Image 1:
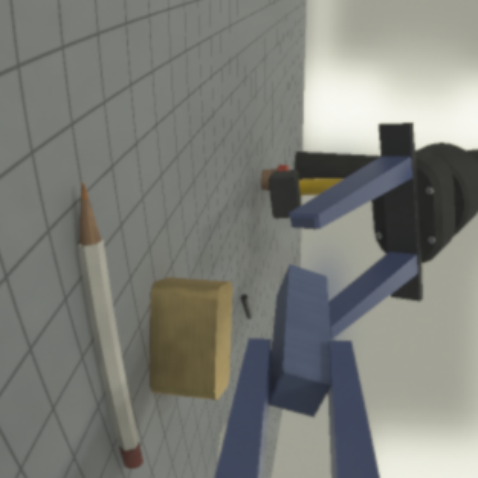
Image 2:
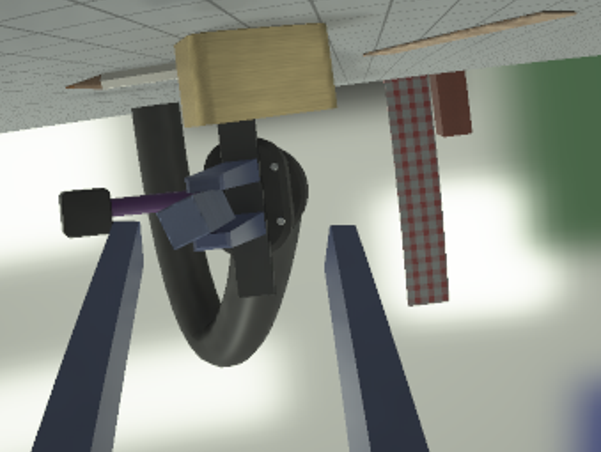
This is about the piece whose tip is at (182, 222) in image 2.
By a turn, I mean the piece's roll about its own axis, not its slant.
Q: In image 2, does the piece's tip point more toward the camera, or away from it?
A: Toward

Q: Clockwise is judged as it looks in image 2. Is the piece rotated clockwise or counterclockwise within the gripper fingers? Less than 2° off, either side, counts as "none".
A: Counterclockwise

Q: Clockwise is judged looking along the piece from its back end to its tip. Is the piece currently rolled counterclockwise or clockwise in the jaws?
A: Clockwise

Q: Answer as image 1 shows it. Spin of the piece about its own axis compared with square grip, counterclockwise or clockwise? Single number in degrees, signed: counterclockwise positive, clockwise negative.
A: -19

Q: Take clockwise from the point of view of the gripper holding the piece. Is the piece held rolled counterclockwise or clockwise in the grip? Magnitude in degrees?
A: Clockwise, 19°
